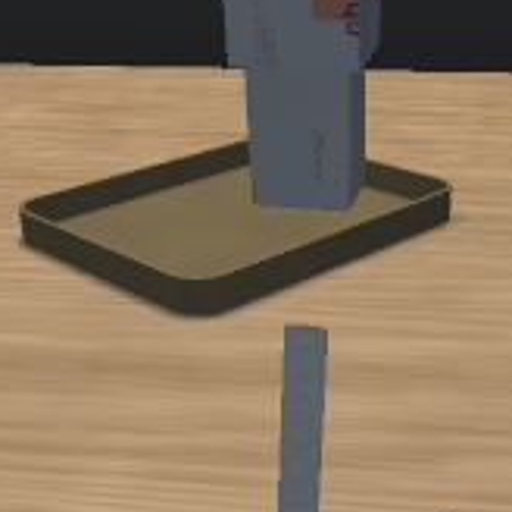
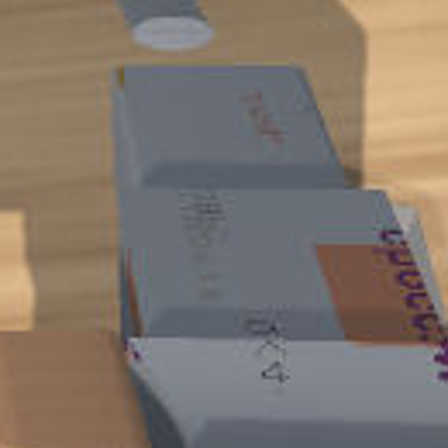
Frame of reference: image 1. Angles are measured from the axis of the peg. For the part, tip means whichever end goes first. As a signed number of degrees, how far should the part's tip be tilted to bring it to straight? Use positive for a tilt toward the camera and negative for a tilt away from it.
+15°
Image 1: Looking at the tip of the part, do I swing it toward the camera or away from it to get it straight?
Toward
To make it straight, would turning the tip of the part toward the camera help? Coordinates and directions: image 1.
Yes
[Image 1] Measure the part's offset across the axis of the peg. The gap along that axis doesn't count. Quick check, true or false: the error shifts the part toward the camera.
True
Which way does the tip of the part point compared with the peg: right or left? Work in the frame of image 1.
Right
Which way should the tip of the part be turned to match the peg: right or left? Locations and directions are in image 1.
Left
